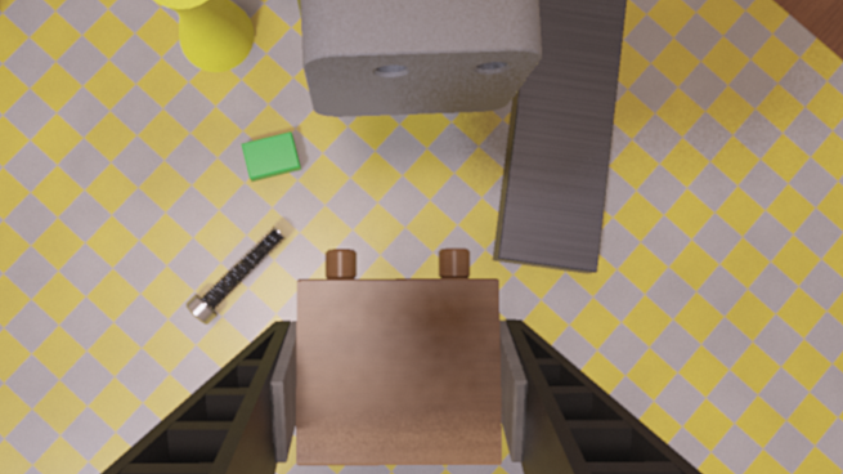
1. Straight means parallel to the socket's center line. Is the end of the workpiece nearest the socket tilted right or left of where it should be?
right

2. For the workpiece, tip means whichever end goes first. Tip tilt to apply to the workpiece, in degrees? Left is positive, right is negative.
+2°

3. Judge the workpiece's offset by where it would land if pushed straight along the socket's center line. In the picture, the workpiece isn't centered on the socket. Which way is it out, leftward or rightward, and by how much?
Leftward, 11.5 mm

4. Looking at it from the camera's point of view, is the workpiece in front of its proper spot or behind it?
front
